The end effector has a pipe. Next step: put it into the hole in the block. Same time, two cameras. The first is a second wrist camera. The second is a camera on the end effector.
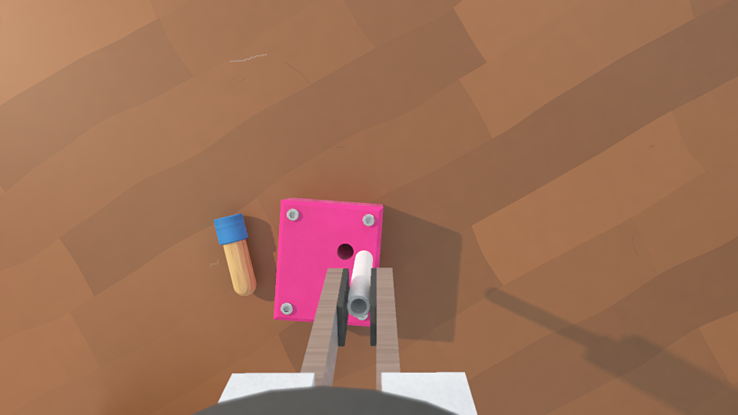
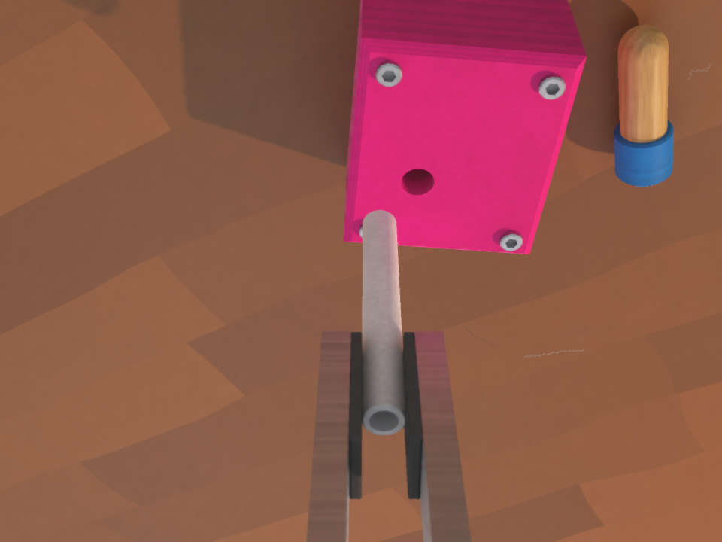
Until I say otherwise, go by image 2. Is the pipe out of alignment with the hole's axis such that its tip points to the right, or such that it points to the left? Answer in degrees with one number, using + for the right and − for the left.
-0.8

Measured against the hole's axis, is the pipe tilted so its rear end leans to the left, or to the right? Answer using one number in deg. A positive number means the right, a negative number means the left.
0.8

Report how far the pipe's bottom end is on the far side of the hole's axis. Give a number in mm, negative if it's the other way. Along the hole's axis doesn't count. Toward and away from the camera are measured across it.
-1

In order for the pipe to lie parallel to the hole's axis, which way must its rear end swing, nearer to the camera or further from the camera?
Further

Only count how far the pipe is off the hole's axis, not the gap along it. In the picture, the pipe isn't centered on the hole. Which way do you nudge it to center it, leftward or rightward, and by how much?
Rightward, 8 mm

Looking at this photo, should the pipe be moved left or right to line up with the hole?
It should be moved right.
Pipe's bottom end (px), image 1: (364, 259)
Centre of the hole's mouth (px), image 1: (345, 251)
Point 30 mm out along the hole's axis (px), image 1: (340, 264)
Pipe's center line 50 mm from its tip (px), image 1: (358, 306)
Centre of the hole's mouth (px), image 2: (417, 182)
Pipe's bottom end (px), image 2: (379, 224)
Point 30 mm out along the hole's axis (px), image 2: (423, 285)
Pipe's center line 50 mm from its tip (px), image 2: (383, 420)
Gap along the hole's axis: 14 mm
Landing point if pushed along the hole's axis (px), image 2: (379, 178)
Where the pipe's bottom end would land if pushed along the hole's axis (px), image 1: (364, 253)
